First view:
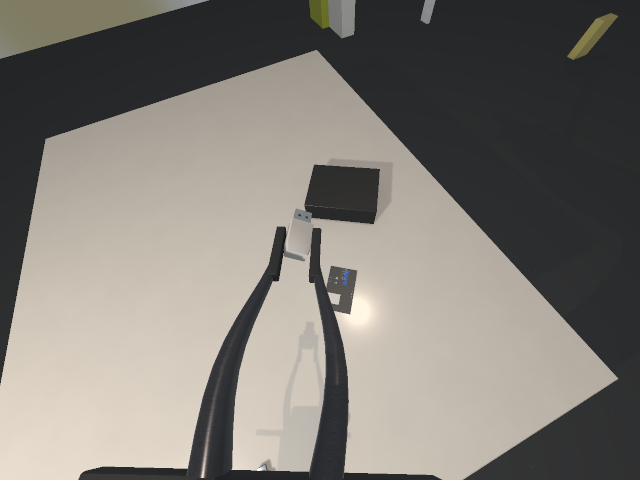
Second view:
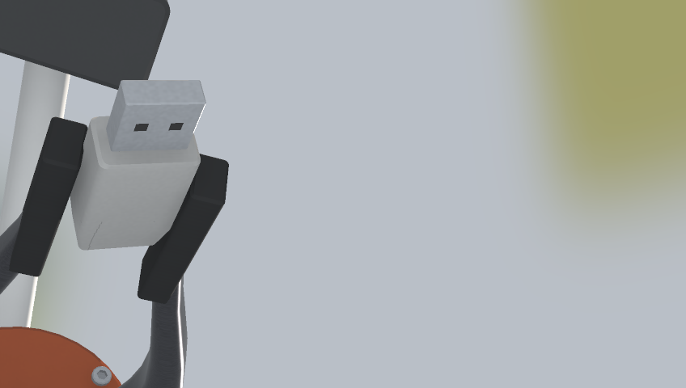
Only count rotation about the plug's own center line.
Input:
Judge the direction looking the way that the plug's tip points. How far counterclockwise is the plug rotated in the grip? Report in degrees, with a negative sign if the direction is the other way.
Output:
-18

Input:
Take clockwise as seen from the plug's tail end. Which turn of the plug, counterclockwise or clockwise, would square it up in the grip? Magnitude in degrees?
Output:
18 degrees counterclockwise
